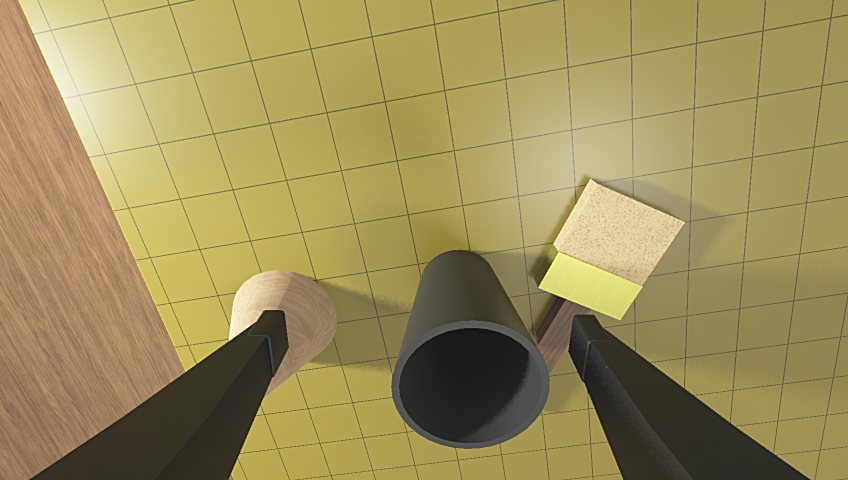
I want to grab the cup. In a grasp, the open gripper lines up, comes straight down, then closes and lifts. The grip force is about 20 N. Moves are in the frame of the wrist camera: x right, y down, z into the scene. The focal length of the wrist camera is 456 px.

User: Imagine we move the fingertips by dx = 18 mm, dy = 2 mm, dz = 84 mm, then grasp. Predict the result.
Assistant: It's held firmly, and lifts cleanly.

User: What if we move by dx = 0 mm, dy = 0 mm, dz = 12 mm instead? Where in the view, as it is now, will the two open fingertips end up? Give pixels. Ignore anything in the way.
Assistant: [297, 323] and [559, 326]

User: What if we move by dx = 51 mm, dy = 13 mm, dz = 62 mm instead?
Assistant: [433, 332] and [637, 335]

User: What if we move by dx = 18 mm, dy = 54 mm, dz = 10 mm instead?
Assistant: [344, 473] and [610, 478]

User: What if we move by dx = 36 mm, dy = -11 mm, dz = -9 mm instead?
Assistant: [389, 299] and [690, 303]
